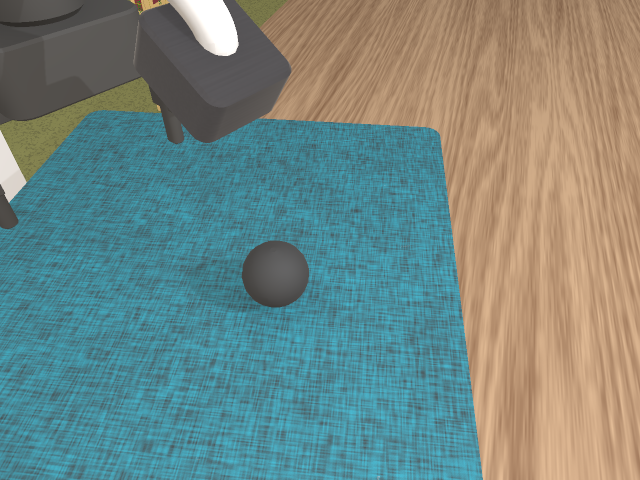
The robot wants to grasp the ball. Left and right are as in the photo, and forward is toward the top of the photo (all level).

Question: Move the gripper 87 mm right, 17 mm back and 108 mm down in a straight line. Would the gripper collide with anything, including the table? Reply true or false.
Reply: true
